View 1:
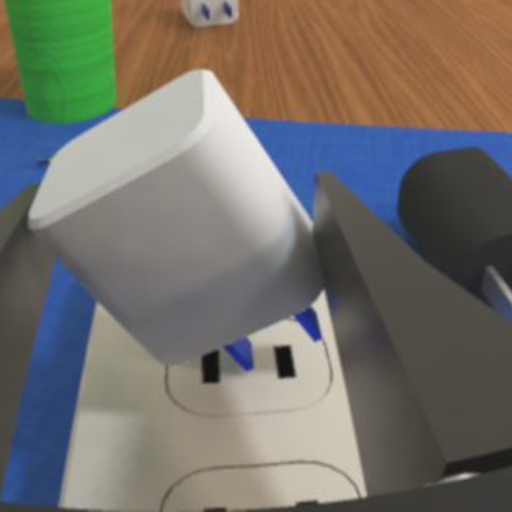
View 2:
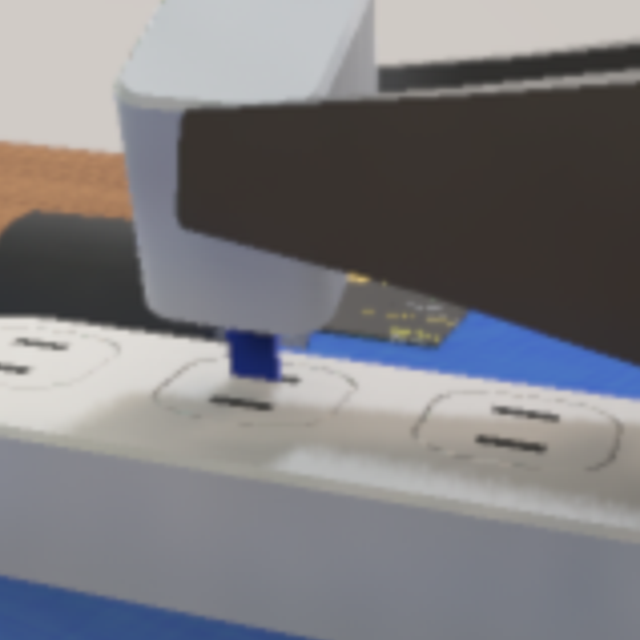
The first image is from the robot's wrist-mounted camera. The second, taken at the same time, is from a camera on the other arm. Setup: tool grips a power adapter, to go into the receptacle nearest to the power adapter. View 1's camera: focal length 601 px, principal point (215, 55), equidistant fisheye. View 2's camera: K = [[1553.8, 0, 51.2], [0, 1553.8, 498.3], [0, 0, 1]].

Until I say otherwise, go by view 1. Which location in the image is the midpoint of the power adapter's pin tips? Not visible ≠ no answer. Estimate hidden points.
(283, 343)
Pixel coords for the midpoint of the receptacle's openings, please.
(247, 364)
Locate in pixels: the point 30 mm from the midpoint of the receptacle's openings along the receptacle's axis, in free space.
(244, 226)
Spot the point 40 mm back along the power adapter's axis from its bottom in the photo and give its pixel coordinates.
(144, 175)
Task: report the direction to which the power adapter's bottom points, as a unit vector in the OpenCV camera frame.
[0.52, 0.80, 0.30]
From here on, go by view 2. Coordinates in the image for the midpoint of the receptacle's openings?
(255, 389)
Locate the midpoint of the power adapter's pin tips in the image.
(270, 343)
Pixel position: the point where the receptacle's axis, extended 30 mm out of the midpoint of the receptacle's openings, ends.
(274, 148)
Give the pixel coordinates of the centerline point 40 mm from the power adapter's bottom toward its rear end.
(249, 76)
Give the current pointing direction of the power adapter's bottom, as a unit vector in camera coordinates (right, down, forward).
[0.16, 0.66, 0.73]
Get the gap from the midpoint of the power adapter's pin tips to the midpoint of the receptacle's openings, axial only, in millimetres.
4 mm
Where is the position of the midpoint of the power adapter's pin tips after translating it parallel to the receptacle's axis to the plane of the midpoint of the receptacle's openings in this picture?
(267, 377)
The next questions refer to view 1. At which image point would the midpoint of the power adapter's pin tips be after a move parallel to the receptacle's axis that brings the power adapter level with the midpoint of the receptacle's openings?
(282, 361)
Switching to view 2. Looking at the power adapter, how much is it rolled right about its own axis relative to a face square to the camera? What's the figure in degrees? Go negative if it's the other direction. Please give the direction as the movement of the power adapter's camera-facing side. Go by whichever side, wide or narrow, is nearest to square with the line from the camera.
-19
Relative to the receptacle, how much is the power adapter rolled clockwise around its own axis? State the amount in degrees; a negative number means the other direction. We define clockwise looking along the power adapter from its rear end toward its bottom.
0
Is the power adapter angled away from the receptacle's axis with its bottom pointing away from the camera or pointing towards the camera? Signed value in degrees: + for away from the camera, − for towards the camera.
28
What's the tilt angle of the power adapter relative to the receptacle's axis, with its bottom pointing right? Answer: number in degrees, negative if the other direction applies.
7
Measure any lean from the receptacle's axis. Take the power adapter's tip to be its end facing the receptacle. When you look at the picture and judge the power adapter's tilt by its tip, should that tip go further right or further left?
The tip should go further left.
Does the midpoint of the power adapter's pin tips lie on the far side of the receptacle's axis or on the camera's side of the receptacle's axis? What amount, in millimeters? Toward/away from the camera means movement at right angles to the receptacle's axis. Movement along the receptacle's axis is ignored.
Far side, 6 mm
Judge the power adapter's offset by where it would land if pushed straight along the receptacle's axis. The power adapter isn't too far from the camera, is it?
Yes, it is.
